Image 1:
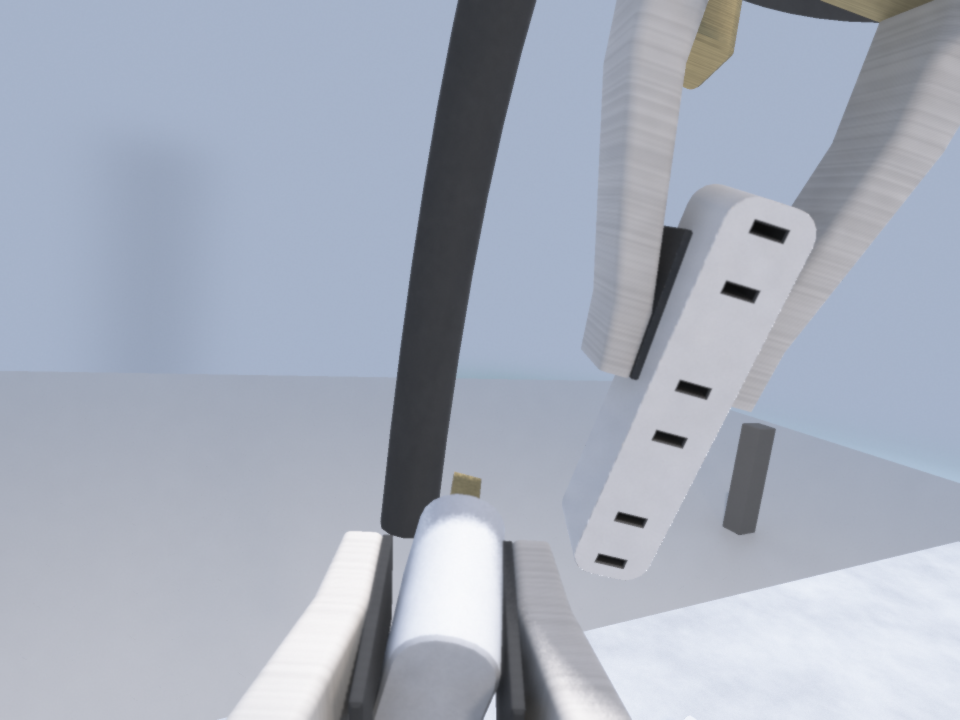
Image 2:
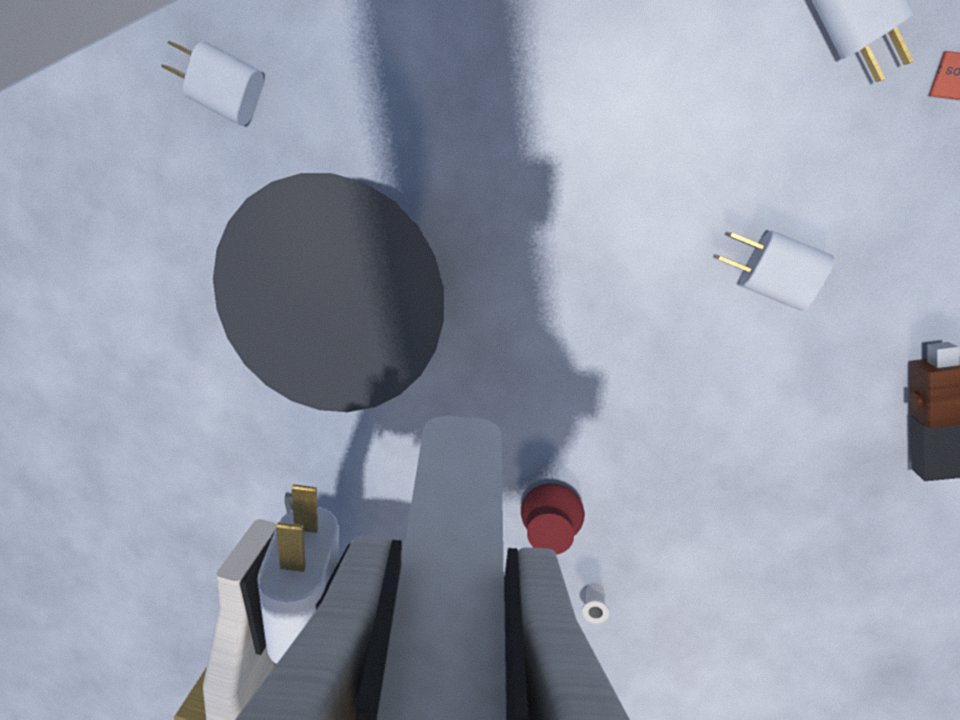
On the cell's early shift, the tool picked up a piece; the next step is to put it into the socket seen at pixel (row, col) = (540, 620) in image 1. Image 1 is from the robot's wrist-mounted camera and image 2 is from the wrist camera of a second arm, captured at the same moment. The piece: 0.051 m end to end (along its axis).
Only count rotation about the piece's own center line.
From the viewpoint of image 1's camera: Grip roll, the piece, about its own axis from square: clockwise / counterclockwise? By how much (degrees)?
Clockwise, 12°
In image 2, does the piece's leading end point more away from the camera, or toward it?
Toward
